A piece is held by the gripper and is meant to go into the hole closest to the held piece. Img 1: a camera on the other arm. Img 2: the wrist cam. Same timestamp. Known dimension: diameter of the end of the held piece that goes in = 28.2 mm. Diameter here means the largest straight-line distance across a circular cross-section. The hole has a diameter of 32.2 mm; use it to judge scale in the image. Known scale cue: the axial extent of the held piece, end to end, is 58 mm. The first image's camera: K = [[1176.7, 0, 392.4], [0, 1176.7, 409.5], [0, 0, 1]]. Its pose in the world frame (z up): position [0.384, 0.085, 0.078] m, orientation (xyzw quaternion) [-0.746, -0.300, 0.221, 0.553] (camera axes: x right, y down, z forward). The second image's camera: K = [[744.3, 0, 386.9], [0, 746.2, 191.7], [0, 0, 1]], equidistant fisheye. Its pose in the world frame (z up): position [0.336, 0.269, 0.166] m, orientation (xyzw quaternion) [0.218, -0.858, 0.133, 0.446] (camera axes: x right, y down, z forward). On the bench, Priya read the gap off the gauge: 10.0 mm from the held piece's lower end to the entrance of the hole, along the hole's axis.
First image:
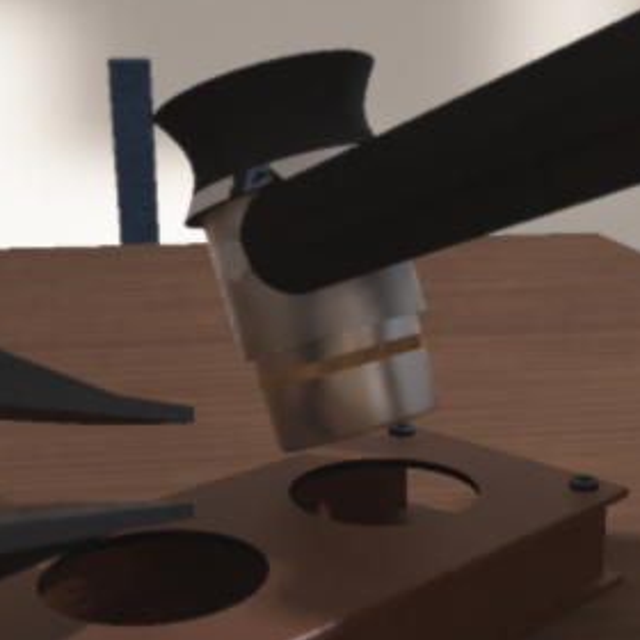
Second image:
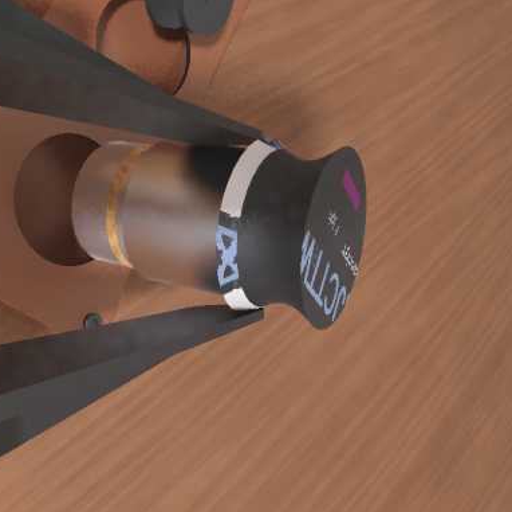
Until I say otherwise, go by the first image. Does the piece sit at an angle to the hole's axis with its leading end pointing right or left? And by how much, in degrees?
Right, 16°
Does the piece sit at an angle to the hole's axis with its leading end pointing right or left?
Right
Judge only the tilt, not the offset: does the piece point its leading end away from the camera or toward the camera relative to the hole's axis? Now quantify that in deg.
Toward, 14°
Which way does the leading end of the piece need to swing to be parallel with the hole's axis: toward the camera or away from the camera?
Away
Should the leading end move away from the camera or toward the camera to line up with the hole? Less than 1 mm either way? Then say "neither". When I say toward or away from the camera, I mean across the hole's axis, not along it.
Toward
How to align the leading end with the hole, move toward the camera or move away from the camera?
Toward
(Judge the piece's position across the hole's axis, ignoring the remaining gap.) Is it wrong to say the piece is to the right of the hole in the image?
Yes
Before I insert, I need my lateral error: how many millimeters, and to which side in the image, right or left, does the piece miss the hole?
3.8 mm, left
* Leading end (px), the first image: (361,430)
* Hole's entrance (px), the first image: (384,489)
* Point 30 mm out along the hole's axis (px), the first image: (384,315)
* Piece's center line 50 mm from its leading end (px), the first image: (278,140)
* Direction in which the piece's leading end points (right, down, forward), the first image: [0.27, 0.96, 0.05]
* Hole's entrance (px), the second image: (71,199)
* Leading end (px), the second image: (107,200)
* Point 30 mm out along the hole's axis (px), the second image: (143,195)
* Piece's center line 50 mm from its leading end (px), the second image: (300,232)
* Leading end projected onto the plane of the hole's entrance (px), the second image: (85,201)
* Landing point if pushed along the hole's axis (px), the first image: (361,486)
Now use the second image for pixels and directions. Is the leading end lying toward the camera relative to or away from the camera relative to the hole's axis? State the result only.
Away
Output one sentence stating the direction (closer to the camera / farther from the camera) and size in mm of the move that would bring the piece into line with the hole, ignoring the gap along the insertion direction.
Move it 4.0 mm closer to the camera.
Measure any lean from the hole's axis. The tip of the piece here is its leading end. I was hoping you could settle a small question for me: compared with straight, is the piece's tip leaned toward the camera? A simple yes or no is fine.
Yes
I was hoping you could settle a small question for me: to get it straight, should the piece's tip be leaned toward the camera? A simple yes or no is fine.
No
